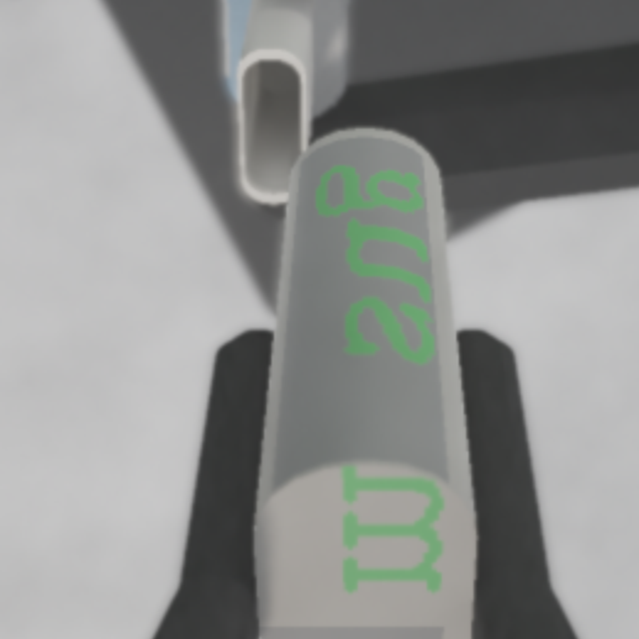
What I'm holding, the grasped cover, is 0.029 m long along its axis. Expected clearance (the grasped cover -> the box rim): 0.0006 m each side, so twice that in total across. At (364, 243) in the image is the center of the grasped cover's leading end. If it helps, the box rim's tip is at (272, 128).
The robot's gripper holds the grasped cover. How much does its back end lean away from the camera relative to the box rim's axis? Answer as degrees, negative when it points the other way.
0
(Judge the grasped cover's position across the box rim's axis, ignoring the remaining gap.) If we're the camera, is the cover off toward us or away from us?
away from us
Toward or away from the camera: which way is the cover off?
Away from the camera
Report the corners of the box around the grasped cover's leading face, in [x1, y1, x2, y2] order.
[289, 126, 440, 348]
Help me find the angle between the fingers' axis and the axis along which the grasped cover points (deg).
2 deg
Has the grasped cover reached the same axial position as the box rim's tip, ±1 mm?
No
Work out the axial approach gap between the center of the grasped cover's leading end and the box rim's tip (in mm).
13 mm
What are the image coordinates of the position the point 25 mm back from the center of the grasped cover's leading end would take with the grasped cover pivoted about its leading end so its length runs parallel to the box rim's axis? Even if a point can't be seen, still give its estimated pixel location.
(365, 537)
